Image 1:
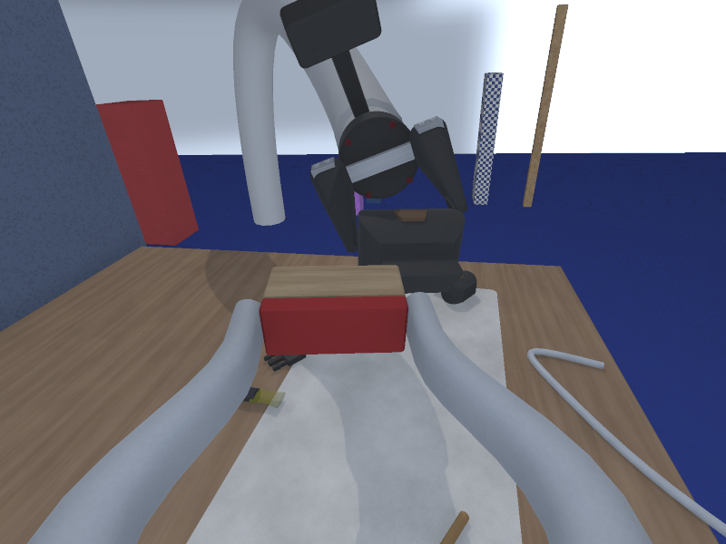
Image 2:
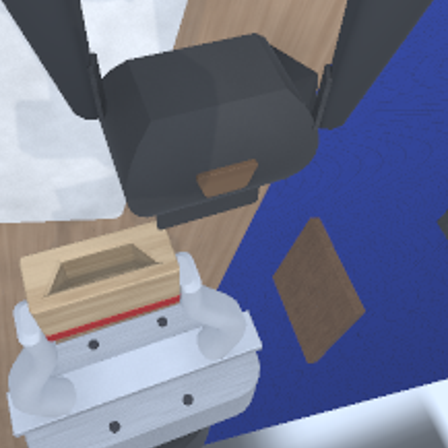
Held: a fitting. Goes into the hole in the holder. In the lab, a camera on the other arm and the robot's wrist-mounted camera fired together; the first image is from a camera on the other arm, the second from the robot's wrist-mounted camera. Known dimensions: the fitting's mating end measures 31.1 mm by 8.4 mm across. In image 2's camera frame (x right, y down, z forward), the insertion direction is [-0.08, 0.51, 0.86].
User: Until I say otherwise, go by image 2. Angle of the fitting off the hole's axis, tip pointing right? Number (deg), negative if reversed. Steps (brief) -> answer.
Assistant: Tip at [203, 205]
50 mm back along its center line: [206, 81]
If it were straight, that would be at [211, 80]
The difference has a component of 4.8 px left
At about 4.52 px/mm, that's 4.8 / 4.52 = 1.1 mm
Its tail end leans asin(1.1 / 50) = 1° that way, so its tip points right
Answer: 1
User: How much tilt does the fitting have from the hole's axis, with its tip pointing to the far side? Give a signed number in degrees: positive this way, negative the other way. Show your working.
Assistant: Tip at [203, 205]
50 mm back along its center line: [206, 81]
If it were straight, that would be at [211, 80]
The difference has a component of 0.7 px to the near side
At about 3.31 px/mm, that's 0.7 / 3.31 = 0.2 mm
Its tail end leans asin(0.2 / 50) = 0° that way
Answer: 0
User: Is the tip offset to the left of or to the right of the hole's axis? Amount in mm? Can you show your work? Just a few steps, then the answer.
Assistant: Tip at [203, 205], hole at [100, 263]
Gap along the axis ≈ 8.3 mm
Pushed straight in, it lands at [202, 220]
Its miss has a component of 106.6 px right
Scale that way ≈ 3.33 px/mm
Offset = 106.6 / 3.33 = 32.0 mm
Answer: 32.0 mm right
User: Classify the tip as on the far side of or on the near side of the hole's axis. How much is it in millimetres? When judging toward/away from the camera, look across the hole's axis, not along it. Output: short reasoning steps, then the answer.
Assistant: Image 2: tip at [203, 205], hole at [100, 263]
Image 1: tip at [424, 284], hole at [336, 288]
Let g be the gap along the axis, d the offset away from image 2's camera, and s the offset to the right in image 2
s ≈ 32.0 mm
In image 2 it looks 8.0 mm out along the axis: 0.48 g + 0.86 d - 0.18 s = 8.0
In image 1 it looks 2.1 mm out along the axis: 0.56 g - 0.8 d + 0.21 s = 2.1
Solving: g = 8.1 mm, d = 11.5 mm
Answer: 11.5 mm to the far side
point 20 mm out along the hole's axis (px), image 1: [337, 260]
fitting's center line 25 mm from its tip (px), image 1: [412, 253]
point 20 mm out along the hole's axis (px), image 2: [89, 228]
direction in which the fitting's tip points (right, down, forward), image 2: [-0.06, 0.51, 0.86]
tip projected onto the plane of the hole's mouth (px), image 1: [428, 297]
